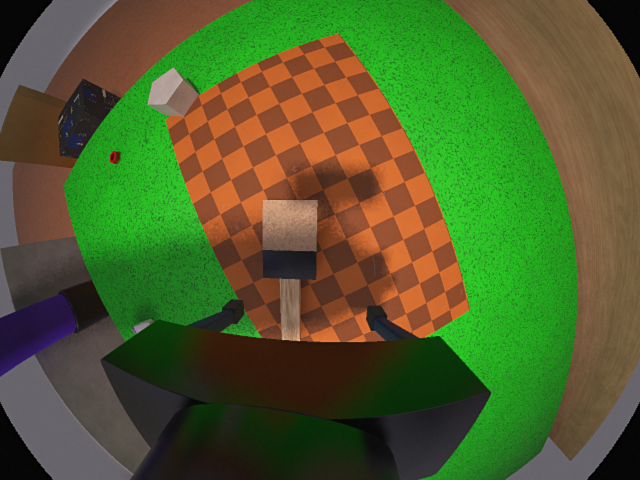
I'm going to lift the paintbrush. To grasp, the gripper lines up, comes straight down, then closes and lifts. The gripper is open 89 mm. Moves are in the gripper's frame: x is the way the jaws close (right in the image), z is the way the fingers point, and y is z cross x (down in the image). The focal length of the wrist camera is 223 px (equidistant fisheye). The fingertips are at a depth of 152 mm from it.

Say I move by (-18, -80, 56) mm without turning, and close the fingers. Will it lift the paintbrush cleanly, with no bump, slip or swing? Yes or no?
Yes

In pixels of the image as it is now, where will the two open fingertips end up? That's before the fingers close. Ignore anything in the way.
(244, 201) and (340, 202)
